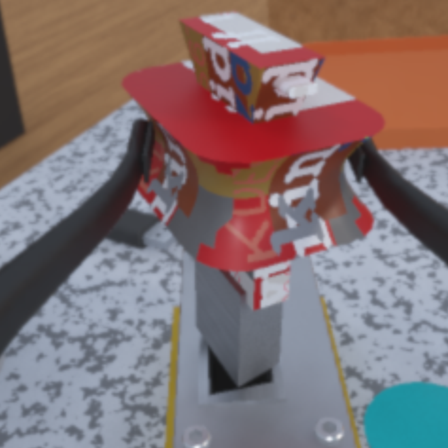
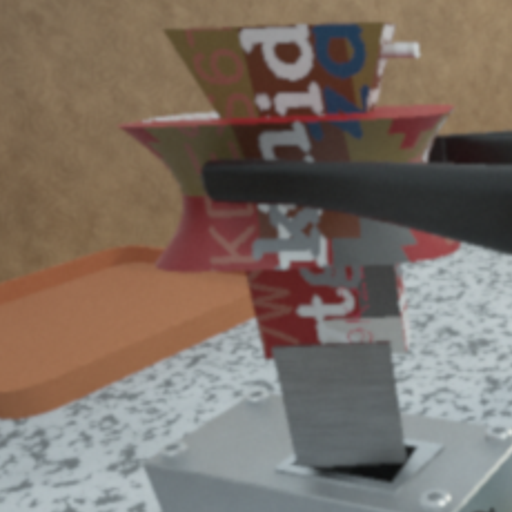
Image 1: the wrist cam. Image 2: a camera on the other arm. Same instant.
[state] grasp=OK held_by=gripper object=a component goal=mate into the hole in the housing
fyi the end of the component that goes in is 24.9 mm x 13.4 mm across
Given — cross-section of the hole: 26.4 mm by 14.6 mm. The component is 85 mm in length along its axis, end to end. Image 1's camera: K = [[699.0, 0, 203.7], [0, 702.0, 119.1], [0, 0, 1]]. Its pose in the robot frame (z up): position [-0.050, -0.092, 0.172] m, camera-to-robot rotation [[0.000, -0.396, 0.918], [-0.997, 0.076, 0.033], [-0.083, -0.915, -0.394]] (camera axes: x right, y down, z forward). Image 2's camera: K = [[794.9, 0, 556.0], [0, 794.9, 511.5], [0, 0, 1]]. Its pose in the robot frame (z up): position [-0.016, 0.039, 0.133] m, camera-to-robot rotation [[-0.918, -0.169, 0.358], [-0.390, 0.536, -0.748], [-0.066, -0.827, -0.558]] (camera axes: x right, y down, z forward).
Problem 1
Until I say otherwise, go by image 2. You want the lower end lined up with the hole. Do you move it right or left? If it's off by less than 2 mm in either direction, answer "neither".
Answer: neither
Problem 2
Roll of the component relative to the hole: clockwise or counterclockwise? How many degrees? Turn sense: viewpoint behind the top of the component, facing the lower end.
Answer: 26° counterclockwise
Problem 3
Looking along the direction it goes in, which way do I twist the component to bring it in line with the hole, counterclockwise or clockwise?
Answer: Twist it 26° clockwise.
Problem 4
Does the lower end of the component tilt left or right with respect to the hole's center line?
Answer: Left
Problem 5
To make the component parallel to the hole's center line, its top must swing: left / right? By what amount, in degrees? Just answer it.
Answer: 3° left
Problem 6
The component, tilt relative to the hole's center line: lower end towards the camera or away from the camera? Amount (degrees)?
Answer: 4° towards
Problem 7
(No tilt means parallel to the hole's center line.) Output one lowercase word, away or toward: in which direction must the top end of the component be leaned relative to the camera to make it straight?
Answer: toward
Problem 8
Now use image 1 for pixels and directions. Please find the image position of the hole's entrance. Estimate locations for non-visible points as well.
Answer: (239, 352)
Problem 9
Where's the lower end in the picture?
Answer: (238, 349)
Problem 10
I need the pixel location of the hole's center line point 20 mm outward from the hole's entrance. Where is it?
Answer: (234, 290)
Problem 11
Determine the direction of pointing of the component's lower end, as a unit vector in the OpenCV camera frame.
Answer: [0.00, 0.92, 0.40]
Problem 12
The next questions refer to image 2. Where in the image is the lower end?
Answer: (357, 452)
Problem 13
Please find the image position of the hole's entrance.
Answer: (360, 456)
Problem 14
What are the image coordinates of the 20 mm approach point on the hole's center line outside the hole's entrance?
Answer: (341, 378)
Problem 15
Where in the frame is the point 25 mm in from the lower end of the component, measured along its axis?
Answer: (339, 349)
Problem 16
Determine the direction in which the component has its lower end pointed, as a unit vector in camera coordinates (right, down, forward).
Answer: [0.03, 0.87, 0.50]
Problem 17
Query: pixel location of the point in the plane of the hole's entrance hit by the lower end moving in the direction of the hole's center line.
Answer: (358, 456)
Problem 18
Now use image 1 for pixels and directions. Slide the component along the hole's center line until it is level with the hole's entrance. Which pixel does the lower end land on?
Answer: (238, 351)
